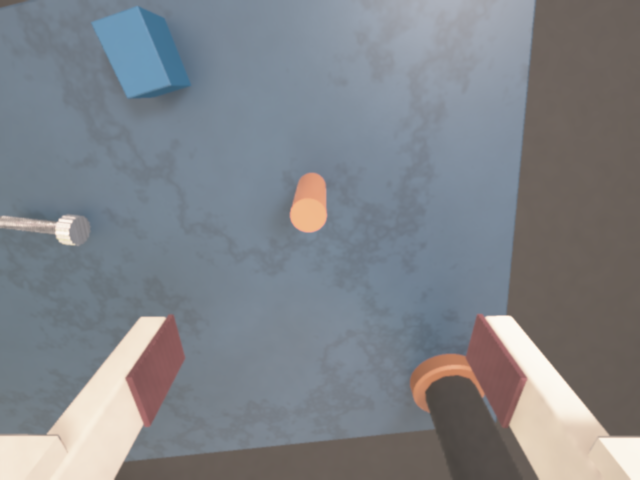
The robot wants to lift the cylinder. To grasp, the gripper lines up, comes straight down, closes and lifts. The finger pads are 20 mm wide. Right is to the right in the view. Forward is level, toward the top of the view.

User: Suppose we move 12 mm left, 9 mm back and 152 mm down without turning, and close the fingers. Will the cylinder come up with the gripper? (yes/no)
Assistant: yes

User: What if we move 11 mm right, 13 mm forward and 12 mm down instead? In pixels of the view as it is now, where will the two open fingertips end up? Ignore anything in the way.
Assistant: [216, 285] and [494, 284]

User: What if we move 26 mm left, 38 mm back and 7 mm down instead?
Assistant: [143, 393] and [380, 393]

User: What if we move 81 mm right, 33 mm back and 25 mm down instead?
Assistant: [391, 354] and [610, 354]

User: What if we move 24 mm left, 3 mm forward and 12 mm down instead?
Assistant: [129, 307] and [394, 306]

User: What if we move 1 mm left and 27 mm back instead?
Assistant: [190, 390] and [452, 390]

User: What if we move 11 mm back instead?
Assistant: [186, 358] and [464, 358]
